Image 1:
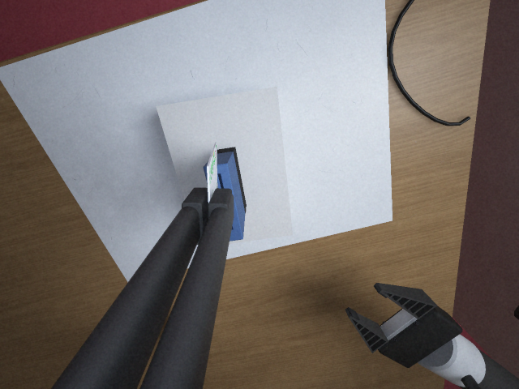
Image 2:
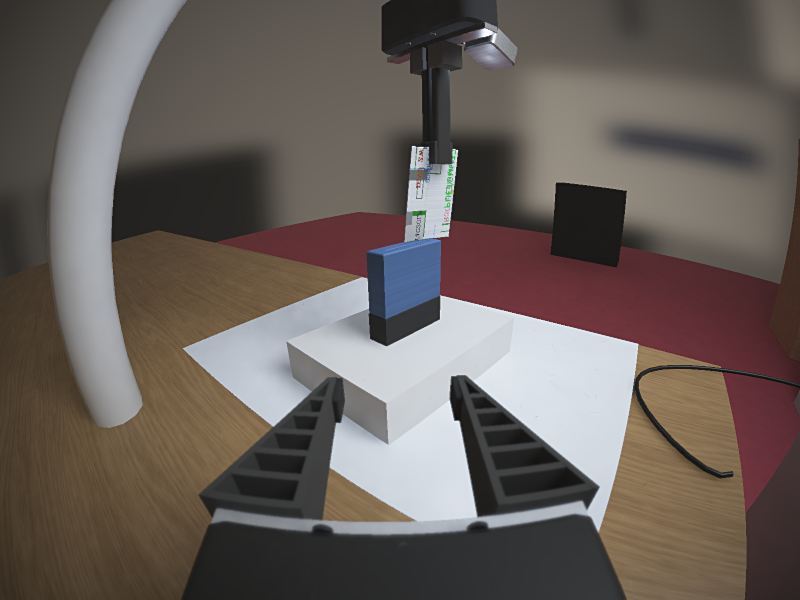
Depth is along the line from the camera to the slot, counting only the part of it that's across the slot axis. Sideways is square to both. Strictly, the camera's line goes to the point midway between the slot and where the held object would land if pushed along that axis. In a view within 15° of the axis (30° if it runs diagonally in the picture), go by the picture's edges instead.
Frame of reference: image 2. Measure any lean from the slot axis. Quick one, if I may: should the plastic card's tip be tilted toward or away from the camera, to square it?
Toward

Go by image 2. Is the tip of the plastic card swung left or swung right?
It's swung left.

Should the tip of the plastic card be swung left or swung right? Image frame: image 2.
It should be swung right.

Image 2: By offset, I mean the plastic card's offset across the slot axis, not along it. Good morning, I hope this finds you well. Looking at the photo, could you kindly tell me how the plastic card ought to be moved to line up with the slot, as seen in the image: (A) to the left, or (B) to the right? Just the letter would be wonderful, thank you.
A

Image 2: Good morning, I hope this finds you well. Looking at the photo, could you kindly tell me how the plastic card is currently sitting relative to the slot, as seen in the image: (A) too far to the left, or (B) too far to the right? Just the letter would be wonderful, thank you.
B

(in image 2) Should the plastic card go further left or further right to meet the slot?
left

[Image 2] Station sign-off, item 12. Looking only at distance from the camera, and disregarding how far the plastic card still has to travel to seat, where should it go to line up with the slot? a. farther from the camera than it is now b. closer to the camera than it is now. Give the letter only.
b

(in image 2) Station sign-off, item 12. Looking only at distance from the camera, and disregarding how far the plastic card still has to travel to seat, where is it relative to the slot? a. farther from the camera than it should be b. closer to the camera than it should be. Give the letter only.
a

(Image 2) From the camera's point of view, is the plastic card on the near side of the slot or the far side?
The far side.
